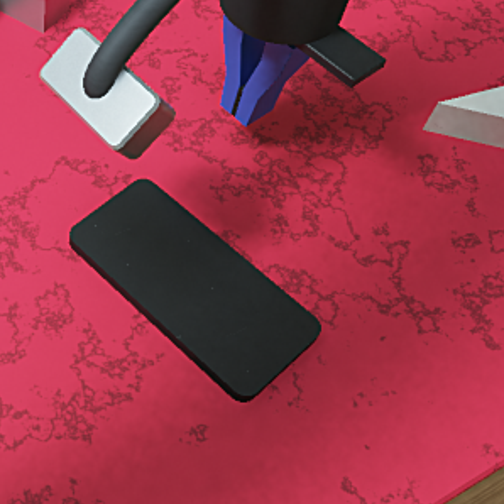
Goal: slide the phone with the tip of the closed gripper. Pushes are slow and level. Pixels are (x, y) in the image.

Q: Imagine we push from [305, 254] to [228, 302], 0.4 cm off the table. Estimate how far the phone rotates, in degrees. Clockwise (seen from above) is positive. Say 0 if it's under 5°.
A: 20
